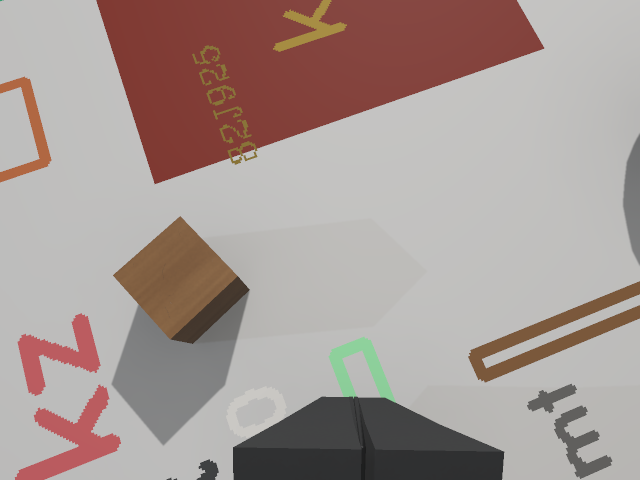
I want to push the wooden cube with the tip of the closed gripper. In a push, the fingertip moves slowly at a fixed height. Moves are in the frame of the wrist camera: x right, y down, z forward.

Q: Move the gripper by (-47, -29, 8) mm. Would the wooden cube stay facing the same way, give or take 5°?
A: No.

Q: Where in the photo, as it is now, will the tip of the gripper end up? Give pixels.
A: (197, 317)

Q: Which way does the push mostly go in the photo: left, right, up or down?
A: left

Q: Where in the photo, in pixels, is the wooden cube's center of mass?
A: (186, 283)

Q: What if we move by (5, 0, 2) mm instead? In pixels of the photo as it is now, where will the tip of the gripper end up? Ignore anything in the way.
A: (369, 420)

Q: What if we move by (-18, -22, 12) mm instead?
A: (291, 339)

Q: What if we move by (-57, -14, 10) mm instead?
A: (165, 367)

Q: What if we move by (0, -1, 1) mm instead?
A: (352, 418)
